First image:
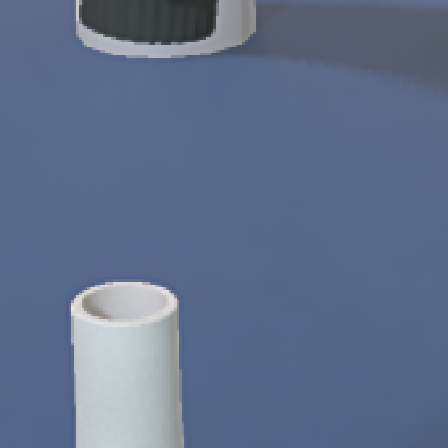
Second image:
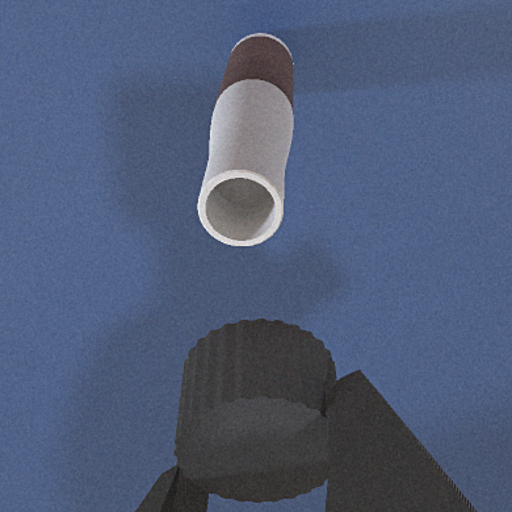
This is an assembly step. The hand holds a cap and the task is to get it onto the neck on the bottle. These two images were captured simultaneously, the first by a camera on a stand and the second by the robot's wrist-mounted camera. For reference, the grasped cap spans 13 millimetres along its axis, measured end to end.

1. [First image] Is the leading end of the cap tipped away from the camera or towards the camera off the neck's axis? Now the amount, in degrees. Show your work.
If it were straight, the cap would be seen about 74° from end-on
It's seen about 73° from end-on
Its back end leans 74 - 73 = 1° towards the camera, so its leading end points away from the camera
Answer: 1 degree away
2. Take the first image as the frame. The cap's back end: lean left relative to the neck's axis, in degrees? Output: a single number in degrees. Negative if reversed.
-7
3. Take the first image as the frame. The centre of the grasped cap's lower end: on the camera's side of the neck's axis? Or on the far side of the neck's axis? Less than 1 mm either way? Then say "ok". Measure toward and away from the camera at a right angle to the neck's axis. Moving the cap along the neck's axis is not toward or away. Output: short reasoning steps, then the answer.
The first image: leading end at [147, 23], neck at [124, 302]
The second image: leading end at [259, 374], neck at [240, 210]
Let g be the gap along the axis, d the offset away from the first image's camera, and s the offset to the right in the first image
s ≈ 5.2 mm
In the first image it looks 41.4 mm out along the axis: 0.92 g + 0.4 d = 41.4
In the second image it looks 21.9 mm out along the axis: 0.46 g - 0.61 d + 0.65 s = 21.9
Solving: g = 43.8 mm, d = 2.7 mm
Answer: Far side
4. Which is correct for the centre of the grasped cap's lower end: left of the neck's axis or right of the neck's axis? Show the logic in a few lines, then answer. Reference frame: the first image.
Leading end at [147, 23], neck at [124, 302]
Gap along the axis ≈ 43.9 mm
Pushed straight on, it lands at [157, 293]
Its miss has a component of 33.0 px right
Scale that way ≈ 6.41 px/mm
Offset = 33.0 / 6.41 = 5.1 mm
Answer: Right
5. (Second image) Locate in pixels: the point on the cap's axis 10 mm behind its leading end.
[259, 434]
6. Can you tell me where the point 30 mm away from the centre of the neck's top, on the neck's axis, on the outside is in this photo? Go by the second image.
[227, 300]
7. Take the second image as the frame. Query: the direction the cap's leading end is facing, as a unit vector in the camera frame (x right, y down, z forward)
[-0.02, -0.61, 0.80]
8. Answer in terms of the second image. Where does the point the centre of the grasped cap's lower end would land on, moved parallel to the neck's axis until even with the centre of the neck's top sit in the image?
[268, 222]
